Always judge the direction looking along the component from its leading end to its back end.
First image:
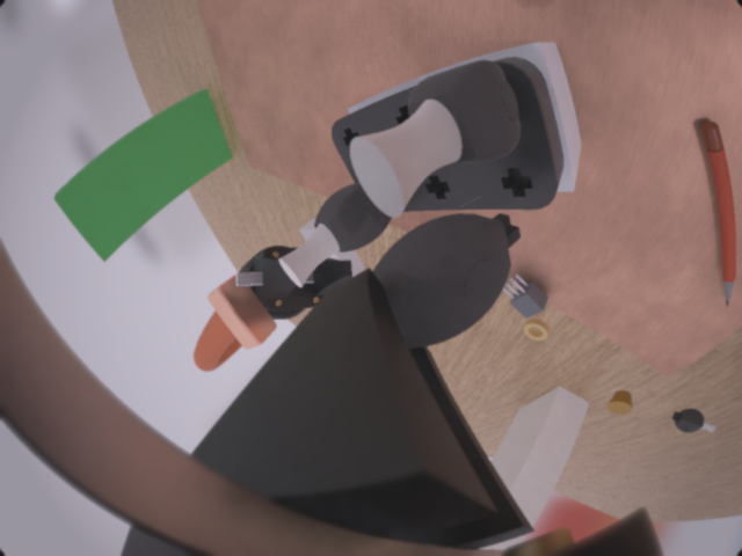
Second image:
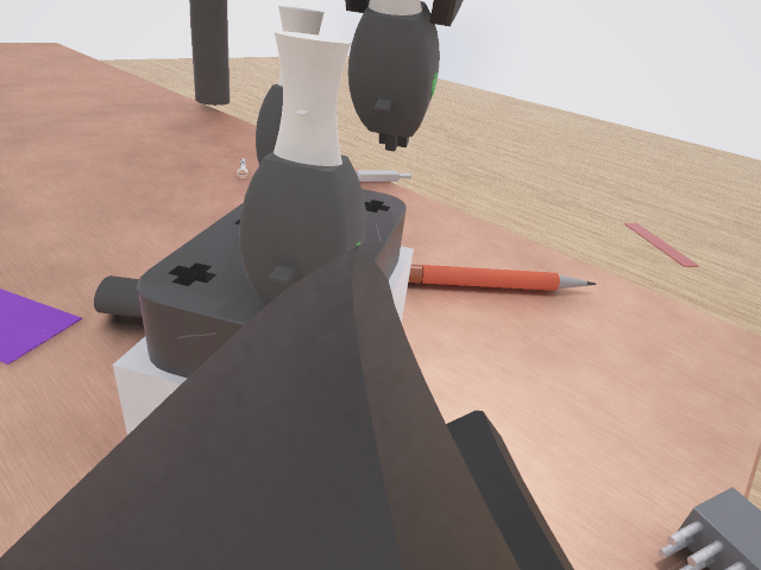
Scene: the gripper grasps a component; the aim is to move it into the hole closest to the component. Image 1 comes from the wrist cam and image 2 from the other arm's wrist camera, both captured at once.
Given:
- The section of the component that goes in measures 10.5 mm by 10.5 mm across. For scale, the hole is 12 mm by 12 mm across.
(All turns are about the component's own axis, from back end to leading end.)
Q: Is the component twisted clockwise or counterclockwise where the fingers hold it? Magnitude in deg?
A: Counterclockwise, 8°

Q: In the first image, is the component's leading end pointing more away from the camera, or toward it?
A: Away
